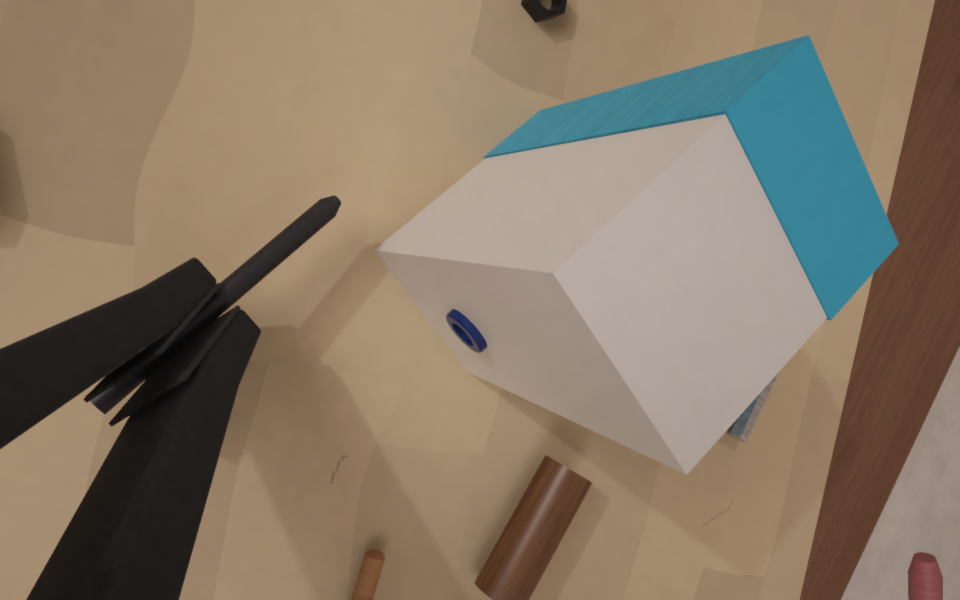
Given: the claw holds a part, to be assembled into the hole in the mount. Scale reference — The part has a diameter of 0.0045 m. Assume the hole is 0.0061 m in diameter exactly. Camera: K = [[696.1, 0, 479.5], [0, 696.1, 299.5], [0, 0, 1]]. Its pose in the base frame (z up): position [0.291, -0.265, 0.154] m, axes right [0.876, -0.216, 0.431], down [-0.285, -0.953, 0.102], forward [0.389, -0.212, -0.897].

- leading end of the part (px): (337, 199)
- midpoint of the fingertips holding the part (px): (197, 316)
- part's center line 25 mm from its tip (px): (242, 280)
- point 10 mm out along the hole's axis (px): (426, 367)
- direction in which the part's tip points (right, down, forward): [0.64, -0.67, 0.38]
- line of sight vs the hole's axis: 77 deg

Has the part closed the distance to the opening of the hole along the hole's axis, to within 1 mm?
yes
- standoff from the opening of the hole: 0.3 mm
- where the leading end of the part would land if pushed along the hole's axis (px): (338, 198)
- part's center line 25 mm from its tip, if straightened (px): (237, 277)

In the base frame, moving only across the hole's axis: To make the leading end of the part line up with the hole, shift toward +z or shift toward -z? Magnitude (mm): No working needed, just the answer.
+z, 14.8 mm

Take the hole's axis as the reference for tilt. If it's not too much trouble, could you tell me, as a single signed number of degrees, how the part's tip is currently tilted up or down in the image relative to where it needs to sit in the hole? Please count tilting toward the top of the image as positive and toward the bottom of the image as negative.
+3°

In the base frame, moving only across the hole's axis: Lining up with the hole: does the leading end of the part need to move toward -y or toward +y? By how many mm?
-y, 31.5 mm

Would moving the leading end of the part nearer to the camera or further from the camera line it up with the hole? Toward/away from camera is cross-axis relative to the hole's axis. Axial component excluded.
nearer

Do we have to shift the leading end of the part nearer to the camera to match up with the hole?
yes

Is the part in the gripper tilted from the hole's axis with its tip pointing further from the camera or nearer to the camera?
further

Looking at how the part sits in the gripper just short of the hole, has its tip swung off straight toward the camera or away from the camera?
Its tip has swung 7° away from the camera.

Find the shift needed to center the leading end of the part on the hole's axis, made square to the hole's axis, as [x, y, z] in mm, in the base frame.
[13.8, -31.5, 14.8]

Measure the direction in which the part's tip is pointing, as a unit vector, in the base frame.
[0.90, 0.42, -0.13]

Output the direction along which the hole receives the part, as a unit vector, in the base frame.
[0.92, 0.40, 0.00]
